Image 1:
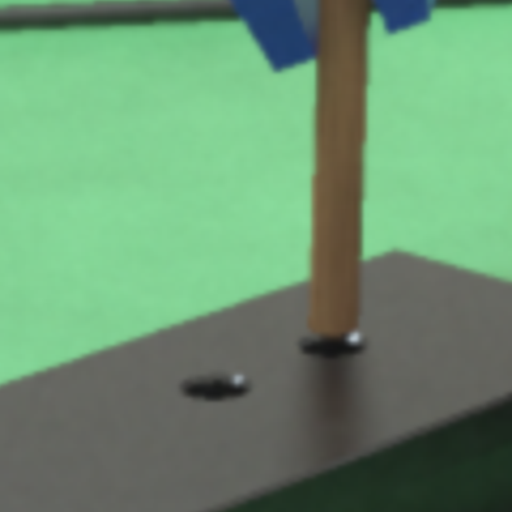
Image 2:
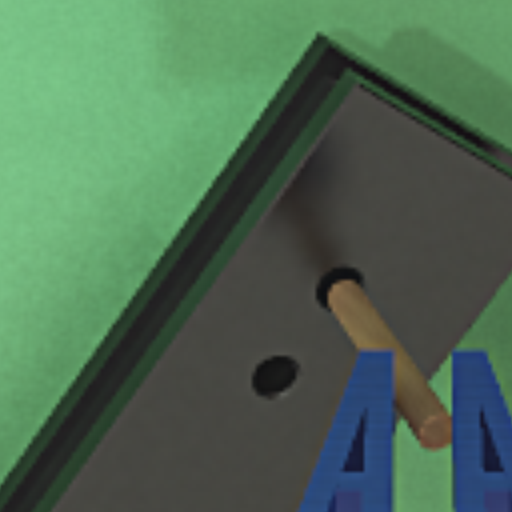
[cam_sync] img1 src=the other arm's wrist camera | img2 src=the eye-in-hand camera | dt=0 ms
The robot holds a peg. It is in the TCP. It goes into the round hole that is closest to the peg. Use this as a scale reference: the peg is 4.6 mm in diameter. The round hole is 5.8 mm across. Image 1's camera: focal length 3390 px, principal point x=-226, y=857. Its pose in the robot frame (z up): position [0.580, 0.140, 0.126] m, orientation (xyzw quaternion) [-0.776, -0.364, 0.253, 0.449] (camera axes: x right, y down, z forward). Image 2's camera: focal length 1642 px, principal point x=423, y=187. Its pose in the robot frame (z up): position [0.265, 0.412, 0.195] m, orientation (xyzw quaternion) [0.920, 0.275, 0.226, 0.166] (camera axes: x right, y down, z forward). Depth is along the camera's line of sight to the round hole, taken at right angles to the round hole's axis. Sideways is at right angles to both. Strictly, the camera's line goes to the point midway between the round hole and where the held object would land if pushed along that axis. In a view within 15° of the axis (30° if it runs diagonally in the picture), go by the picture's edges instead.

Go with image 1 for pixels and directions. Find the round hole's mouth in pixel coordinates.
x=333, y=345
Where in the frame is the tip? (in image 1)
x=333, y=329
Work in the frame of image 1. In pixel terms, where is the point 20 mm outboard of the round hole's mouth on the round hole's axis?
x=335, y=131
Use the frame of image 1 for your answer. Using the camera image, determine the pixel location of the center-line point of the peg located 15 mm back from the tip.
x=338, y=167
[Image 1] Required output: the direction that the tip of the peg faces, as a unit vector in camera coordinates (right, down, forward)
[0.04, 0.90, 0.42]
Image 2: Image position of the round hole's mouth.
x=340, y=289
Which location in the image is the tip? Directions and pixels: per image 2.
x=344, y=295
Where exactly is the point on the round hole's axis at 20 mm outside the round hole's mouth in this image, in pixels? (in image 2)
x=388, y=369
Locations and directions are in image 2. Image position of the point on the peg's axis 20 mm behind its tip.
x=394, y=369
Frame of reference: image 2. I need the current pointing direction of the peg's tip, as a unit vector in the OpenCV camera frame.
[-0.34, -0.38, 0.86]
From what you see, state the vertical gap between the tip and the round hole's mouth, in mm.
2
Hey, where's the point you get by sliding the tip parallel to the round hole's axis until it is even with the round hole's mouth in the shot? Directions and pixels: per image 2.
x=341, y=290
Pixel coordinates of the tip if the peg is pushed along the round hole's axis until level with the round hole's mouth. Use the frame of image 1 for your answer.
x=333, y=345
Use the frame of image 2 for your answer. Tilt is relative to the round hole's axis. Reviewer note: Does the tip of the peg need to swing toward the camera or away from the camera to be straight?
The tip needs to swing 3° toward the camera.
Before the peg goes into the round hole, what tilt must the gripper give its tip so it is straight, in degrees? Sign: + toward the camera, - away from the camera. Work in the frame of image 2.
+3°
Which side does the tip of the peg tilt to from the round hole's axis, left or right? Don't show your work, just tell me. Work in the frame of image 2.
left
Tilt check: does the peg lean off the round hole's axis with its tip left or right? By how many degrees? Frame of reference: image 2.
2° left
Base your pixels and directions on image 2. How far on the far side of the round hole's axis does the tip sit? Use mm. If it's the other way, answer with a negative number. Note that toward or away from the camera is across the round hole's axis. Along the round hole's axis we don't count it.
0
